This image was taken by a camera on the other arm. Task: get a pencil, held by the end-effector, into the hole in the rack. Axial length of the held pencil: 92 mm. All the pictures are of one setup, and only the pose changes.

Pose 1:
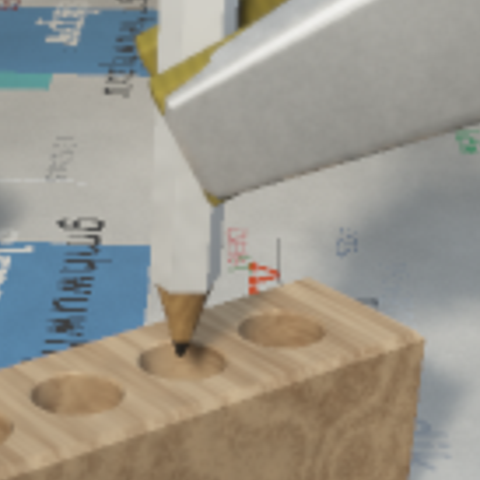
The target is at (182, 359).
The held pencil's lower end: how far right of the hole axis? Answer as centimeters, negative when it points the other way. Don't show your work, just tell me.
0.0

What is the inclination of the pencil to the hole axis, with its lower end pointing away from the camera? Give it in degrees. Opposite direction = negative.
+4.8

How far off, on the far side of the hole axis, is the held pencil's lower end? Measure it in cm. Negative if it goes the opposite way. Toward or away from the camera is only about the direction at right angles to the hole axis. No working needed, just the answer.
-0.2

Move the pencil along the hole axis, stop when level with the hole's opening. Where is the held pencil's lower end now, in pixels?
(180, 365)

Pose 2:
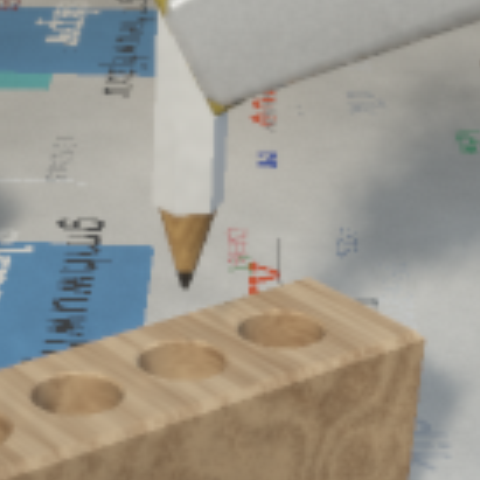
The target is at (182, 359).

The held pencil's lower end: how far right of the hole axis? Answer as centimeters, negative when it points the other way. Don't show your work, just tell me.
0.0

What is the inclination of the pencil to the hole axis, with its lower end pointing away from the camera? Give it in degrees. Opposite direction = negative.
0.0

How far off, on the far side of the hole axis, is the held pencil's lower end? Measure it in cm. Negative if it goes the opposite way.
0.0

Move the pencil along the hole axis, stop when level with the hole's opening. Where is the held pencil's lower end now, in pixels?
(182, 359)

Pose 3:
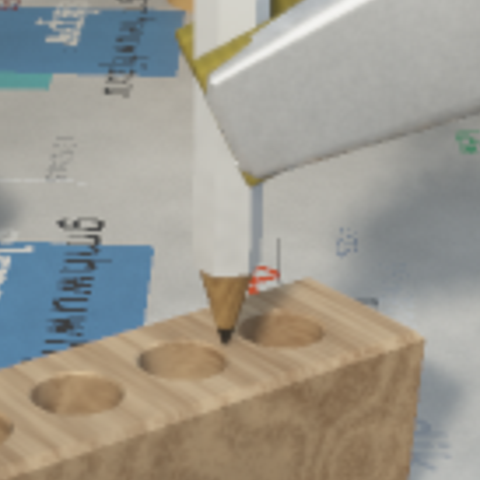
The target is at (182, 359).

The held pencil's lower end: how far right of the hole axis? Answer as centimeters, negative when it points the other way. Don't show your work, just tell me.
+0.6

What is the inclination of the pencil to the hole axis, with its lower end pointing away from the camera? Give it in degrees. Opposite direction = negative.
+1.1

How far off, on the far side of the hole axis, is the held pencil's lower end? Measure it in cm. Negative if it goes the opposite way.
+0.5

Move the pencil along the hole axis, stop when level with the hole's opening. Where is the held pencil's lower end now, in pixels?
(225, 344)

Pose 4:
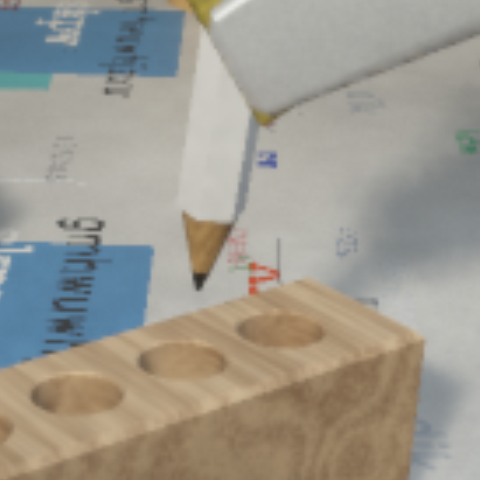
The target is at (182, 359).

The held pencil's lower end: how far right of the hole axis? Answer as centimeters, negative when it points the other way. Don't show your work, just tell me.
+0.2

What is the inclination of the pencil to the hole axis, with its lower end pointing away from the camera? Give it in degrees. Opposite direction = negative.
+3.3

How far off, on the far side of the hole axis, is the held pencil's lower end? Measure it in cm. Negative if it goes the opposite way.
+0.7

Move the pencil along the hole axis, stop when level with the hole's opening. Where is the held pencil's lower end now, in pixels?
(196, 340)

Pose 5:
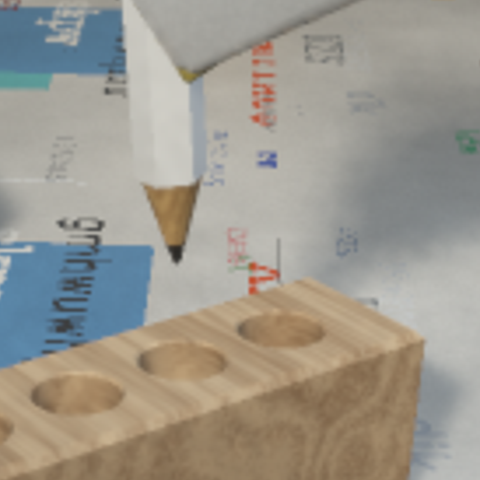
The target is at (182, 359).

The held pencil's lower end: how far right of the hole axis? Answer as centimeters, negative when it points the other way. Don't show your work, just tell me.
-0.1

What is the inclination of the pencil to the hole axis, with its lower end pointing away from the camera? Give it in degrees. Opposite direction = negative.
+1.2

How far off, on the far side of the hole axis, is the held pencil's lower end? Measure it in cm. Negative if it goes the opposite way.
-0.4

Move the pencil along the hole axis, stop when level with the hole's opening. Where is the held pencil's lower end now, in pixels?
(173, 369)

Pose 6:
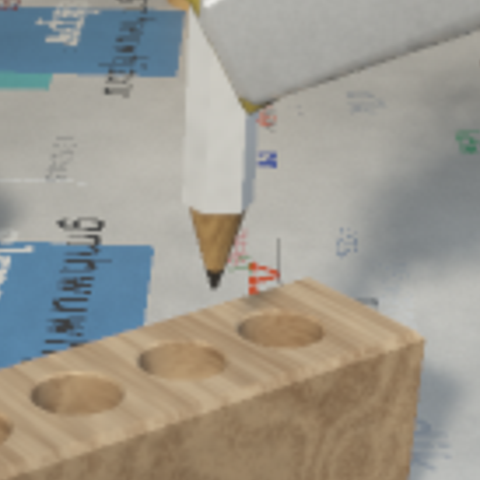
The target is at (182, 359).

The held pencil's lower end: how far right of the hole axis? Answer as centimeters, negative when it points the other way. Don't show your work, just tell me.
+0.4

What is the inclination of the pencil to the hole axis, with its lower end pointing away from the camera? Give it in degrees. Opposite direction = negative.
0.0

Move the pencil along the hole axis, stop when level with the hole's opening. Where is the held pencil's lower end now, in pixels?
(210, 359)

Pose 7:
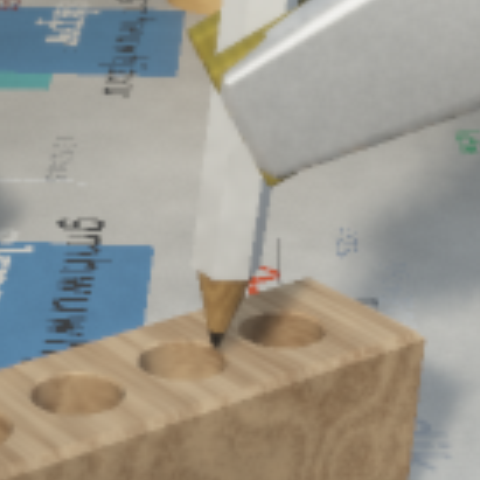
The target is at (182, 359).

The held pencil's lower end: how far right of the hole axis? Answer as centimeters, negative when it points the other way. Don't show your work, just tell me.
+0.5

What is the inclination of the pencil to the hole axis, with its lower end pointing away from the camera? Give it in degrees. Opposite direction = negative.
+1.2

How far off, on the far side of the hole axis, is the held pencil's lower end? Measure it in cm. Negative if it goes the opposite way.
+0.1

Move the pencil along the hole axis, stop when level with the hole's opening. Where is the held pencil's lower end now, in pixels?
(214, 358)
